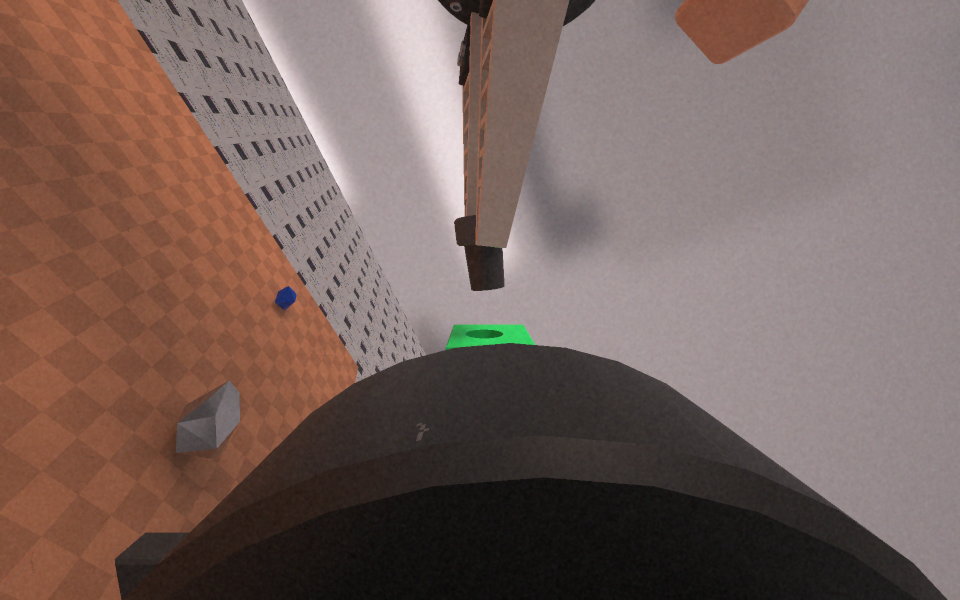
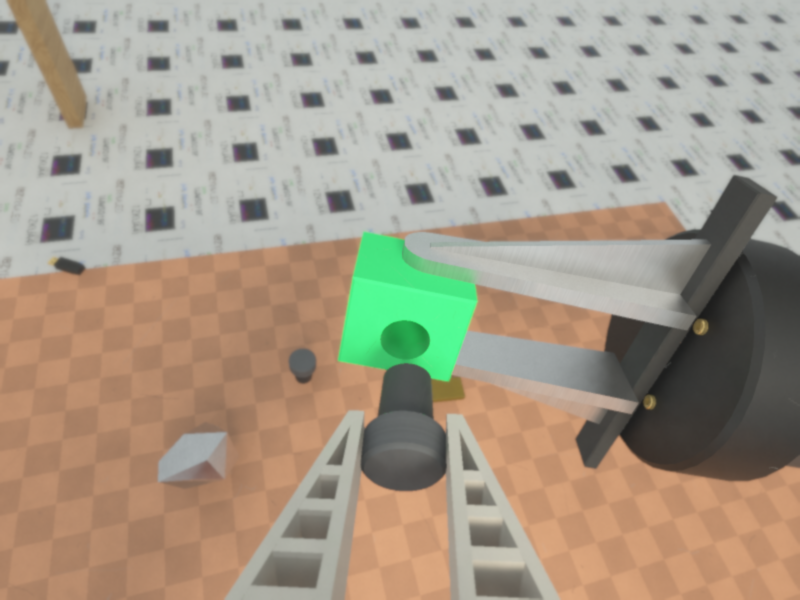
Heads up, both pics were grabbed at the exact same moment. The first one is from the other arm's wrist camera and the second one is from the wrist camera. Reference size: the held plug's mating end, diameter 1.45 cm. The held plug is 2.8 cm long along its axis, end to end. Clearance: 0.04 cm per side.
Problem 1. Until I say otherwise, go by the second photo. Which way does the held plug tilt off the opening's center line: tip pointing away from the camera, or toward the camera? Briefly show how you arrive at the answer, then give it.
Tip at (407, 379)
20 mm back along its center line: (404, 442)
If it were straight, that would be at (404, 436)
The difference has a component of 6.3 px away from the camera
At about 2.78 px/mm, that's 6.3 / 2.78 = 2.3 mm
Its tail end leans asin(2.3 / 20) = 7° that way, so its tip points toward the camera
So: Toward
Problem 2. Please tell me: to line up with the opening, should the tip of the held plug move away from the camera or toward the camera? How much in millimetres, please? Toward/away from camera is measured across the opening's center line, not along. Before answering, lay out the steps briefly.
The second photo: tip at (407, 379), opening at (405, 340)
The first photo: tip at (487, 288), opening at (484, 333)
Let g be the gap along the axis, d the offset away from the second photo's camera, and s the offset to the right in the second photo
s ≈ 1.2 mm
In the second photo it looks 10.7 mm out along the axis: 0.62 g + 0.78 d = 10.7
In the first photo it looks 17.9 mm out along the axis: 0.97 g - 0.04 d - 0.23 s = 17.9
Solving: g = 18.7 mm, d = -1.1 mm
So: Away, 1.1 mm
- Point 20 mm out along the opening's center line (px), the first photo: (484, 284)
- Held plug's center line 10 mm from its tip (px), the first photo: (485, 262)
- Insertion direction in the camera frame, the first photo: [0.00, 0.99, 0.14]
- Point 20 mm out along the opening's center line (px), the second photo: (402, 386)
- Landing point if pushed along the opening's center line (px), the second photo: (409, 337)
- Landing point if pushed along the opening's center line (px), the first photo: (487, 334)
